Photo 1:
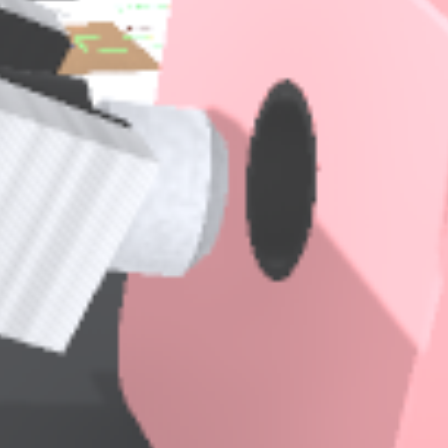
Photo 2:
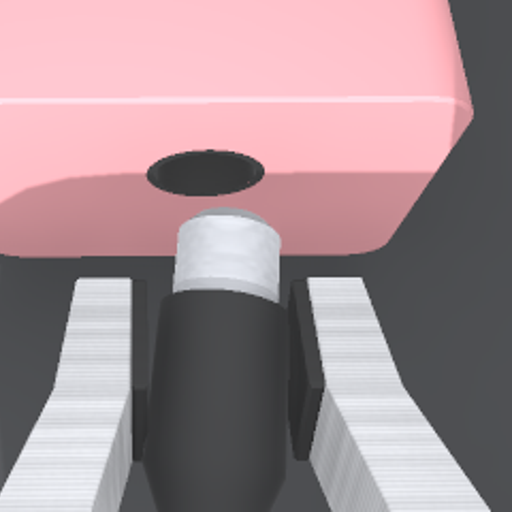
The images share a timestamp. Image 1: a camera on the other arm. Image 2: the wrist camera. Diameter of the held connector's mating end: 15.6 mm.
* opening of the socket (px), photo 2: (205,174)
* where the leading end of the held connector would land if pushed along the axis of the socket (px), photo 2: (227,174)
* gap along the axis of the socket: 8.0 mm

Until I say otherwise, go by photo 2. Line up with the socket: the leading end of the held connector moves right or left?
left

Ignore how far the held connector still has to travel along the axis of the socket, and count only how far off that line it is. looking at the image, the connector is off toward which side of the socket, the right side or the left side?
the right side
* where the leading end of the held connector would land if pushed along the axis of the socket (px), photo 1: (291,196)
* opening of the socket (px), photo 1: (280,181)

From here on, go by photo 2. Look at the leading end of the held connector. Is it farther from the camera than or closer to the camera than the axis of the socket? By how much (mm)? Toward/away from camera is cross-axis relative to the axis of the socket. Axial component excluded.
farther, 0.4 mm

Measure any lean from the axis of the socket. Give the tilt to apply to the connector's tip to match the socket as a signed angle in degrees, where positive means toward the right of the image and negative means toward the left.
-7°

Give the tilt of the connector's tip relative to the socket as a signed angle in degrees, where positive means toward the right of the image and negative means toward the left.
+7°

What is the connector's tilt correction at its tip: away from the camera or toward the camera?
The tip needs 4° toward the camera.

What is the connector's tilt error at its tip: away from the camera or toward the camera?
The tip is off by 4° away from the camera.
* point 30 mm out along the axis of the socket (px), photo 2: (214,372)
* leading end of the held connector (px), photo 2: (230,222)
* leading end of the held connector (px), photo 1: (212,196)
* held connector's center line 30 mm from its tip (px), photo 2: (216,429)
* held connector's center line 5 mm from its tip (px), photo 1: (161,191)
